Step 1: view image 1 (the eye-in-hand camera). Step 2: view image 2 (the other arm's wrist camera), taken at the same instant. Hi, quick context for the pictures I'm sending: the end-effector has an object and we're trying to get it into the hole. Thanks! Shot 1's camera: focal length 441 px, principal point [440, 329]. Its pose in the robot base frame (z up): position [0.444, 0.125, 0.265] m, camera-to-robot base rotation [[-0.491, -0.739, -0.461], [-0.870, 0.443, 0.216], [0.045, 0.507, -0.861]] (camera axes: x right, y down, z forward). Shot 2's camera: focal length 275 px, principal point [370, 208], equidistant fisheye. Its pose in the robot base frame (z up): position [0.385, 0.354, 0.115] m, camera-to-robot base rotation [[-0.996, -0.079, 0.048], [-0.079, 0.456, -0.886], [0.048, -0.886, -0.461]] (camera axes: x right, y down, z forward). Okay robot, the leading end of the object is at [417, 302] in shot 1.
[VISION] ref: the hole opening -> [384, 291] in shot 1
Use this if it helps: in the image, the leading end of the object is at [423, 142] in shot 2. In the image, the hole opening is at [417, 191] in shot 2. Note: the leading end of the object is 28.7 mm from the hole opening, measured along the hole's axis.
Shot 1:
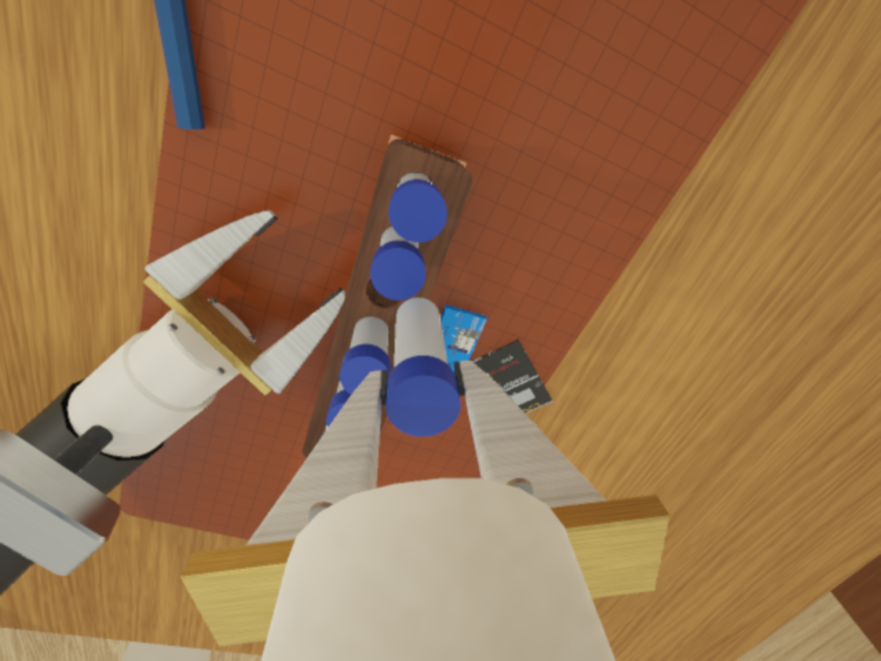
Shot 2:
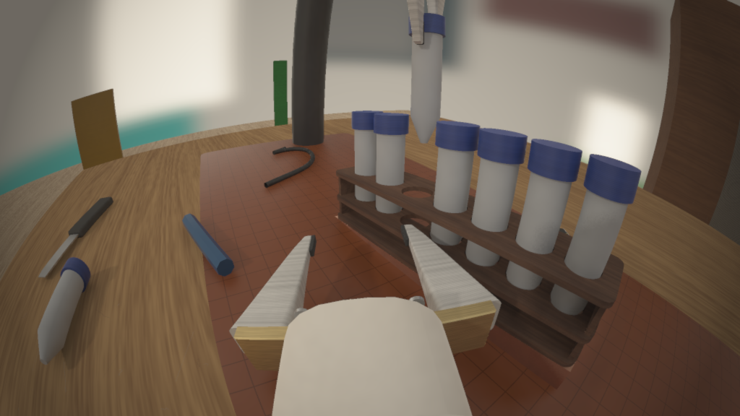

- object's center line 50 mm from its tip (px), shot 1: [420, 353]
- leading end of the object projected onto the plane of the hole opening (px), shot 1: [416, 282]
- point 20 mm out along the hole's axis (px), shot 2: [419, 161]
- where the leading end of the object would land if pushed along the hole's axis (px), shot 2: [421, 183]
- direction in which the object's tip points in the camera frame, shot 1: [-0.07, -0.44, 0.89]
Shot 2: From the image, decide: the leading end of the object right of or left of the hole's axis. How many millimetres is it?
right, 2.4 mm
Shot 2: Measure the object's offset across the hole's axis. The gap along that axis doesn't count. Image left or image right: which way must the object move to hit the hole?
Image left
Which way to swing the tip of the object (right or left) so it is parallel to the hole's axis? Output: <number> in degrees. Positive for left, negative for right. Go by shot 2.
0.0
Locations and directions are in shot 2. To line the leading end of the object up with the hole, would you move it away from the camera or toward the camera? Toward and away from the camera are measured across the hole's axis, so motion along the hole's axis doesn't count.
toward
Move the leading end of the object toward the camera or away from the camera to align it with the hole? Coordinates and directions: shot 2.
toward
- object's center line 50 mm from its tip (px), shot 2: [426, 67]
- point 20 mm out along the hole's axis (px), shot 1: [383, 305]
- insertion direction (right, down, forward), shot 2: [0.00, 0.91, 0.41]
